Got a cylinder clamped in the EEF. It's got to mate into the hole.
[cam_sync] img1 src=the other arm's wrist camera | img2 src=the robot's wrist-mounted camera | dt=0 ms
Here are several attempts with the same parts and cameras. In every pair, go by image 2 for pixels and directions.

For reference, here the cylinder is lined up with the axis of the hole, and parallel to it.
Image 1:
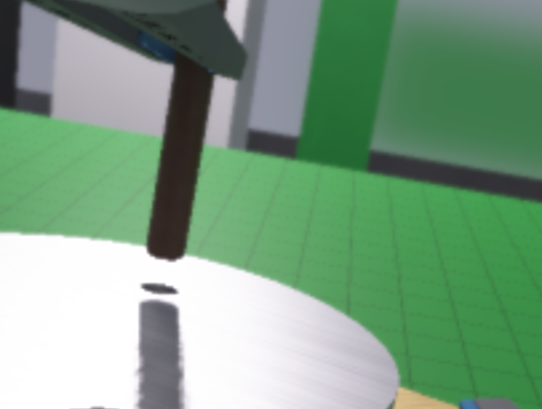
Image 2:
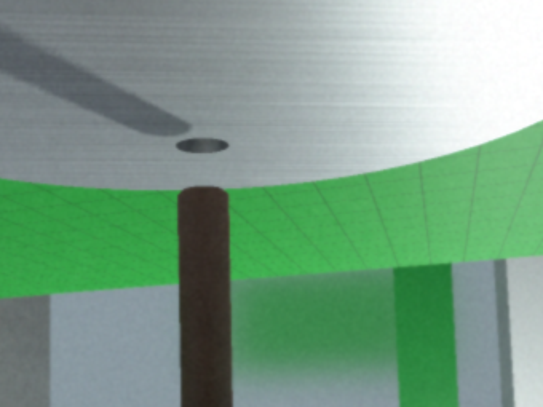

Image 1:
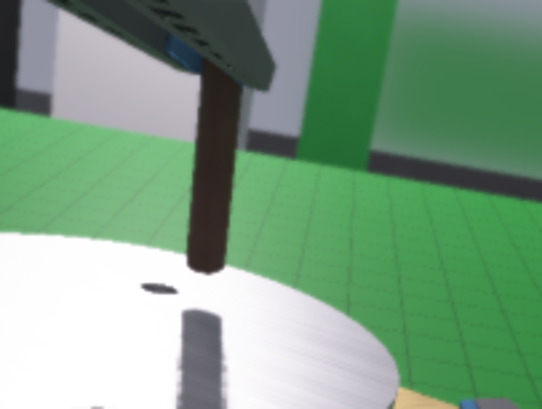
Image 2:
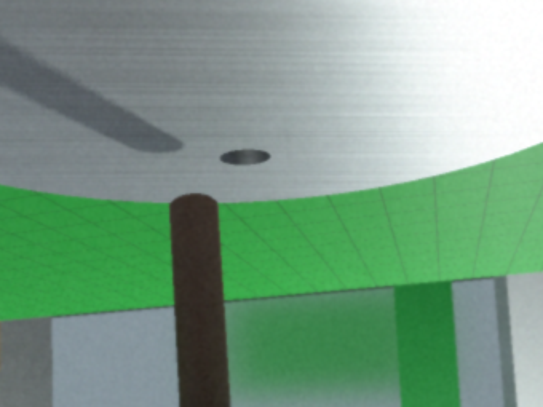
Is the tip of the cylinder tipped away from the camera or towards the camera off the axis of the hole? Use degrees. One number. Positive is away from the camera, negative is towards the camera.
6

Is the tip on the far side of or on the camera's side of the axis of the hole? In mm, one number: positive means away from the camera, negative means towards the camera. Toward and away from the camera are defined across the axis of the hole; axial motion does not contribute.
1.6

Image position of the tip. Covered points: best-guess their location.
[193, 200]

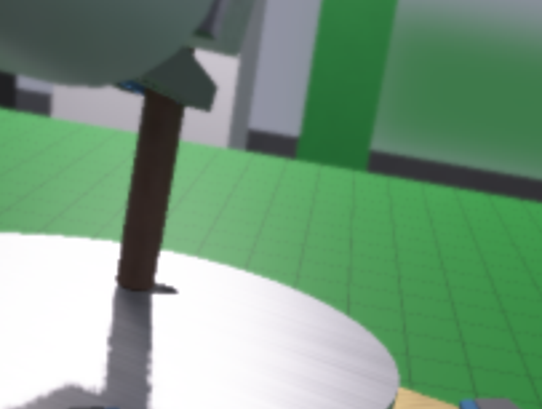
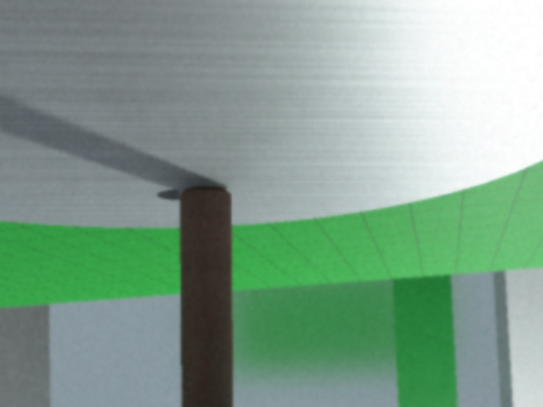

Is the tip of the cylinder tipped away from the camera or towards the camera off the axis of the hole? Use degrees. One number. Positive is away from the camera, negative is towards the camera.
0

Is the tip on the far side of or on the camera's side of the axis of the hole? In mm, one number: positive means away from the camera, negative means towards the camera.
-3.9

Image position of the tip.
[205, 190]

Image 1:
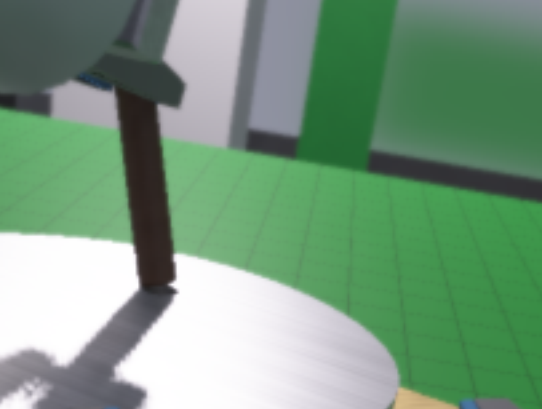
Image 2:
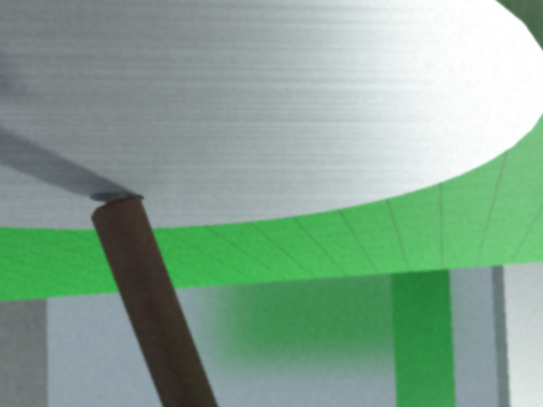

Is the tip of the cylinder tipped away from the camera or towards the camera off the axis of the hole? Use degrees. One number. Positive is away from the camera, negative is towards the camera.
0

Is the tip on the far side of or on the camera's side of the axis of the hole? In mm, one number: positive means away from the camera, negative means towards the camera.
-1.3

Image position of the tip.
[114, 204]

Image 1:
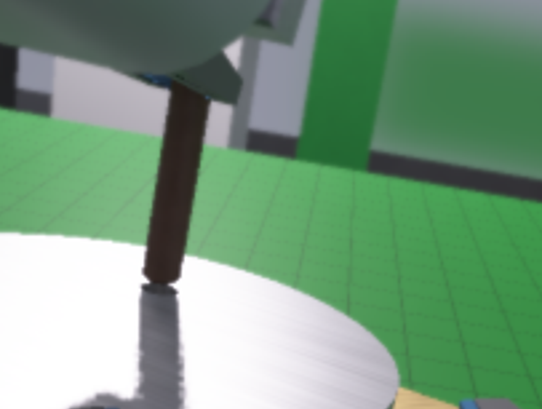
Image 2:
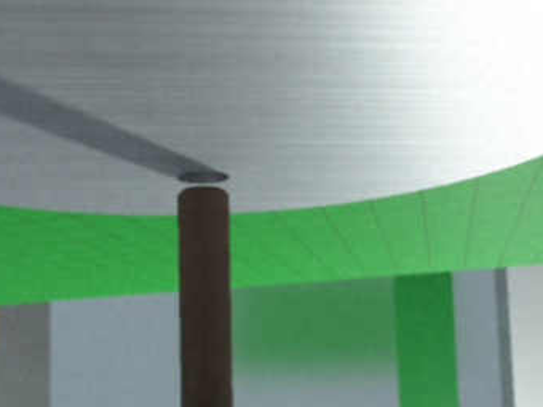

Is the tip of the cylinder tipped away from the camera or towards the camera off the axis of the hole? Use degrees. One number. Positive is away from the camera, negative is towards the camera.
0

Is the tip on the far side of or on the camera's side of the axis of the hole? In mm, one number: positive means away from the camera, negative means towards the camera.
-0.1

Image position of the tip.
[203, 190]

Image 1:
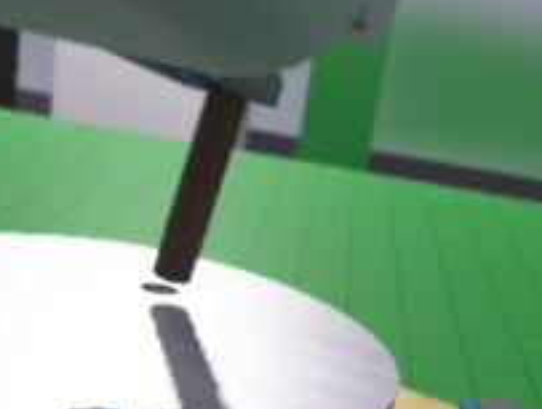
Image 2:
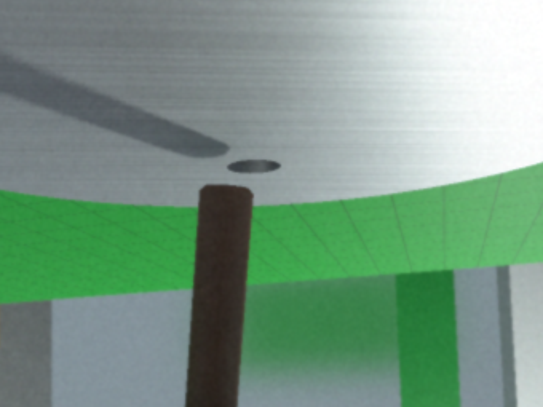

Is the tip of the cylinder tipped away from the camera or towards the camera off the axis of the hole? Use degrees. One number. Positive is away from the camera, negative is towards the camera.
-7

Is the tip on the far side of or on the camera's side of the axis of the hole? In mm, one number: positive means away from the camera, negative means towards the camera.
-4.7

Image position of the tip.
[226, 186]
